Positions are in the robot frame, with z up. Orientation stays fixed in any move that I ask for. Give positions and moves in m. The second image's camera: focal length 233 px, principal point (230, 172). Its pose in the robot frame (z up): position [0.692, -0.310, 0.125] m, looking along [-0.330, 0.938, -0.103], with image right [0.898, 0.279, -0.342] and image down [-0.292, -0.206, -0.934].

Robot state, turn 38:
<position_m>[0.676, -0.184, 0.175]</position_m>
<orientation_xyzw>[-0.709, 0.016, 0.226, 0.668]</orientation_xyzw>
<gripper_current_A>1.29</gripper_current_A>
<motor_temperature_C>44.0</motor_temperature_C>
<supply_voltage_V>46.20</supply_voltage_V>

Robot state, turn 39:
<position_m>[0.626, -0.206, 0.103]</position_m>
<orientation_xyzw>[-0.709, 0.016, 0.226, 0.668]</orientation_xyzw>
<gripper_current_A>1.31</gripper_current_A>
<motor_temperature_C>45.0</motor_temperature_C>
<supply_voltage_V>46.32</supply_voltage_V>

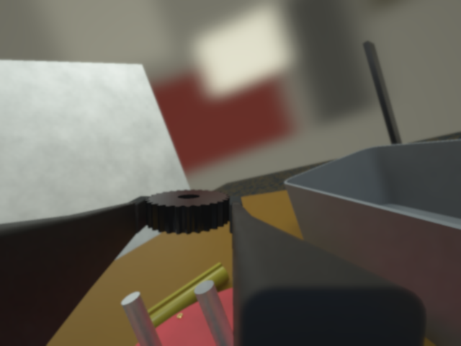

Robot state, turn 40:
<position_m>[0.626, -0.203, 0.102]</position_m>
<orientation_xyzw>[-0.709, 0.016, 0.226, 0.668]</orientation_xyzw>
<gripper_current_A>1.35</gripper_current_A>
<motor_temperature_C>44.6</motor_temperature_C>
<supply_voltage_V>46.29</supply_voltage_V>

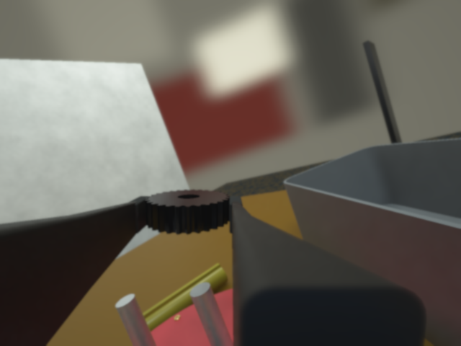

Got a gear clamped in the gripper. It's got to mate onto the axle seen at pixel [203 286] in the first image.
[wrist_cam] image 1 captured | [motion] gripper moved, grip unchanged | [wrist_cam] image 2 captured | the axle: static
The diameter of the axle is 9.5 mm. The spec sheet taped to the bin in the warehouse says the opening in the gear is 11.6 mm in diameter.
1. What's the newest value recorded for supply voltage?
46.29 V
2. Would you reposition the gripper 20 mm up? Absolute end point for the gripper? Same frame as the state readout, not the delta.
[0.626, -0.203, 0.122]
